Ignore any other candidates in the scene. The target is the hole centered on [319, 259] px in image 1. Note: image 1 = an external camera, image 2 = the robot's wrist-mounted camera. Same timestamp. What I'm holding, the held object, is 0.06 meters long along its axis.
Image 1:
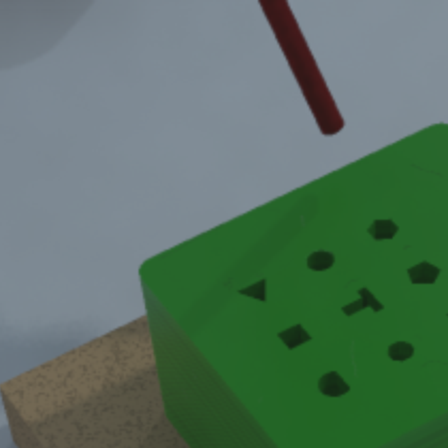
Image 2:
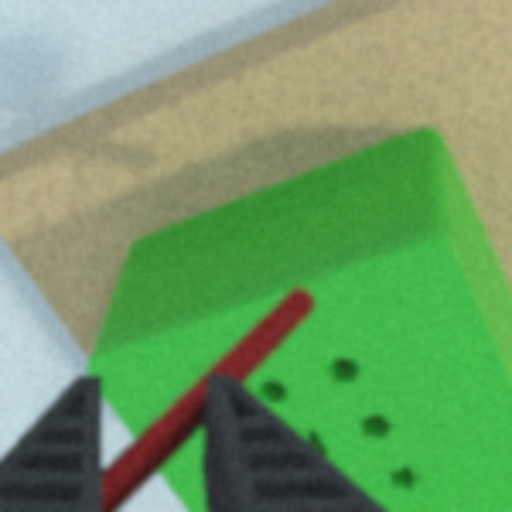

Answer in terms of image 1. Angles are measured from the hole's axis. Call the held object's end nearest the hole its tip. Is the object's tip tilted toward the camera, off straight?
Yes.

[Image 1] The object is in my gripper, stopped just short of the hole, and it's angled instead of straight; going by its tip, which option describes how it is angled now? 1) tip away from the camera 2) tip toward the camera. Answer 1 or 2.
2

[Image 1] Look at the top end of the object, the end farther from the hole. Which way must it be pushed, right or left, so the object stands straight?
Right

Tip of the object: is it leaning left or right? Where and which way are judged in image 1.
Right.

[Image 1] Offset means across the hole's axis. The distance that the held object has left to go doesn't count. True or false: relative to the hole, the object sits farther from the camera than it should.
True
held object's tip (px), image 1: (333, 129)
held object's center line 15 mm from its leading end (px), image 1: (299, 58)
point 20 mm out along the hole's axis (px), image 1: (310, 172)
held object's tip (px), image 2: (301, 300)
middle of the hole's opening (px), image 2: (272, 392)
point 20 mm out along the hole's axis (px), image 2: (258, 480)
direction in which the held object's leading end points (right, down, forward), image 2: [0.52, -0.35, 0.78]
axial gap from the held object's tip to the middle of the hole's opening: 7.3 mm
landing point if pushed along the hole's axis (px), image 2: (305, 271)
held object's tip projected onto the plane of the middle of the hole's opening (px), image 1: (336, 160)
